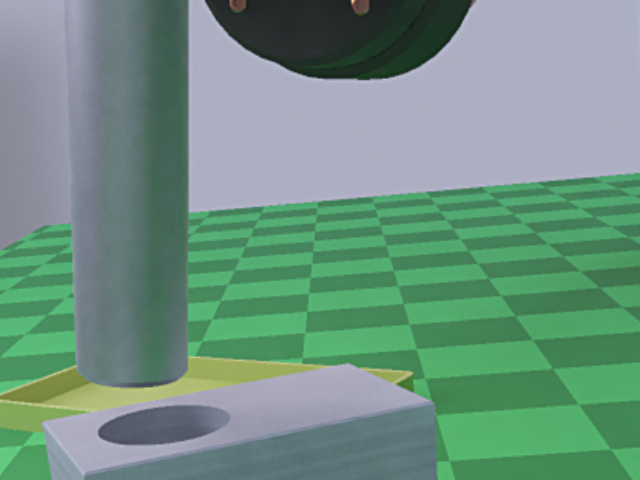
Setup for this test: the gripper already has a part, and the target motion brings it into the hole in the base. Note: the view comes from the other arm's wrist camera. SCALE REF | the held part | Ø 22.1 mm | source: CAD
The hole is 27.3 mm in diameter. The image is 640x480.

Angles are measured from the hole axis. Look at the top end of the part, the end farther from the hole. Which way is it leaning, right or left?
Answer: Right
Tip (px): (132, 375)
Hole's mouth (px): (164, 424)
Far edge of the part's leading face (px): (131, 364)
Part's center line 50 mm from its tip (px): (128, 108)
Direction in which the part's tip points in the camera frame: [-0.03, 0.93, 0.36]
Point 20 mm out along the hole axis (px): (151, 327)
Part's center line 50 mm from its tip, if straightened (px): (95, 109)
